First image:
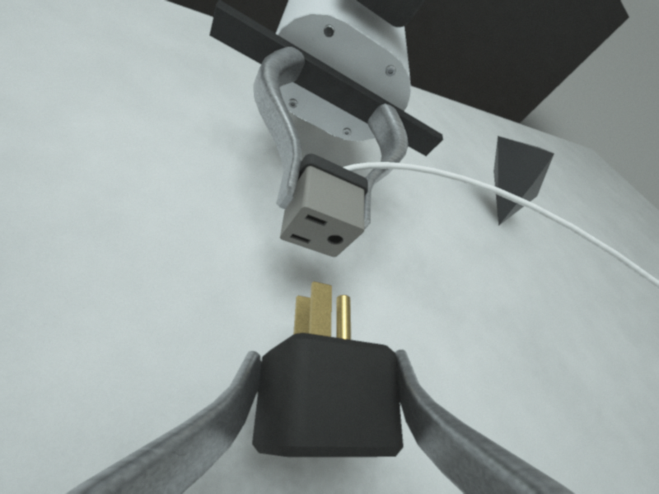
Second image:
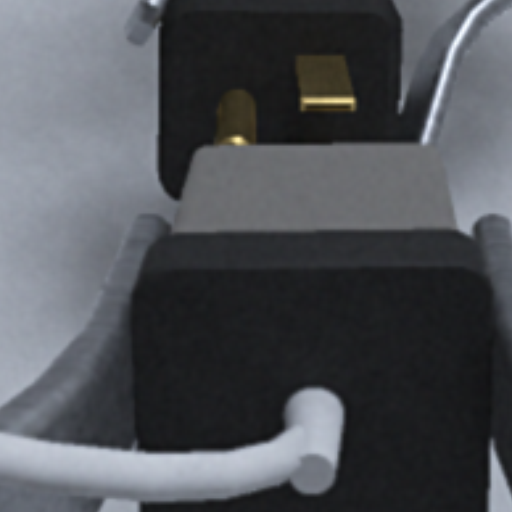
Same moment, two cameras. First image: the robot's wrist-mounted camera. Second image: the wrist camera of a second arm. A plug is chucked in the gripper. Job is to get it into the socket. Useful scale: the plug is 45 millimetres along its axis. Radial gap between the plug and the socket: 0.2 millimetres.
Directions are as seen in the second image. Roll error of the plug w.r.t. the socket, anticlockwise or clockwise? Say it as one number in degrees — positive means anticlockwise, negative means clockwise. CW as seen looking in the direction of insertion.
2
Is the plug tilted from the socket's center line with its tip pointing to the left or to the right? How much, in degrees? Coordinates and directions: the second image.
4° right
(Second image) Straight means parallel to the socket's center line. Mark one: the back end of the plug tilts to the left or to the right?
left
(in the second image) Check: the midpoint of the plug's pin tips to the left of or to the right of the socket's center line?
left
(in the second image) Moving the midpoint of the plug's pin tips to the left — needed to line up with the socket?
no
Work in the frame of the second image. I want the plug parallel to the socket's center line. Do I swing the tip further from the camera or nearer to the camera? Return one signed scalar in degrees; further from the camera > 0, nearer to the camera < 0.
3
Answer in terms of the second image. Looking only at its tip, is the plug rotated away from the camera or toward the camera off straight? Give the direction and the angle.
Toward the camera, 3°
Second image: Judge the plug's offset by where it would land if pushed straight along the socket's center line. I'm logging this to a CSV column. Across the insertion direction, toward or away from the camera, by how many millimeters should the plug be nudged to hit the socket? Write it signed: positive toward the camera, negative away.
0.9
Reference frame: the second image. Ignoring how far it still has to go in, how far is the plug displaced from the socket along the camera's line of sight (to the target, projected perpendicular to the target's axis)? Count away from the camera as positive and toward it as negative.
+0.9 mm
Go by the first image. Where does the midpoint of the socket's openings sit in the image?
(321, 234)
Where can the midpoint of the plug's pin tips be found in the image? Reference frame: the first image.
(327, 293)
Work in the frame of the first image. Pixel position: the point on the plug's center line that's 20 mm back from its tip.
(326, 356)
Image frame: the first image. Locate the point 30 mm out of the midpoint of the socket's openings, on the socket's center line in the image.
(314, 313)
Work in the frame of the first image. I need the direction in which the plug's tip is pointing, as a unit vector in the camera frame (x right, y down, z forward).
[0.02, -0.86, 0.50]
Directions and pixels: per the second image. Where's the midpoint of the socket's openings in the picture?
(318, 249)
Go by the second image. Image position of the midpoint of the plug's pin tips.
(283, 157)
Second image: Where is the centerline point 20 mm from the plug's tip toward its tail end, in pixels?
(280, 99)
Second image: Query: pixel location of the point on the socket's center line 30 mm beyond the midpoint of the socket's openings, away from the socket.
(321, 124)
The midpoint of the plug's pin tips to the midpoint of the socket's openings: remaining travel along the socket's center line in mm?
21.7 mm
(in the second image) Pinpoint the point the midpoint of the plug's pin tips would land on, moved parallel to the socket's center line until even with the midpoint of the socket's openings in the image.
(273, 255)
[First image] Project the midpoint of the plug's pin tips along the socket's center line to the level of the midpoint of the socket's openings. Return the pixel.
(331, 239)
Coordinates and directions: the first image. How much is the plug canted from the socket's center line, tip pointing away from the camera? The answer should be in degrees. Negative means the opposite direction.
-4
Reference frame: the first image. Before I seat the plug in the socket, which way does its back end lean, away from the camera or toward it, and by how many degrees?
Away from the camera, by 4 degrees.
